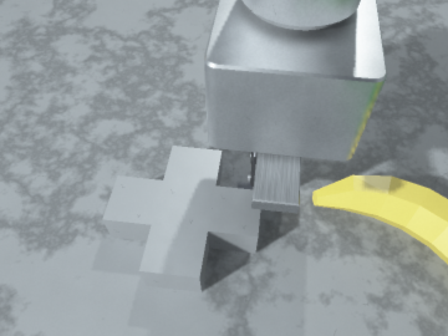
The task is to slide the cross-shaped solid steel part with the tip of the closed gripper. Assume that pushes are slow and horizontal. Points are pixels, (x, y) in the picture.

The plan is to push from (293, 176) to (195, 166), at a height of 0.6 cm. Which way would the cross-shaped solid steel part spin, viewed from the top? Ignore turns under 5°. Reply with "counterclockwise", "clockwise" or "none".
counterclockwise
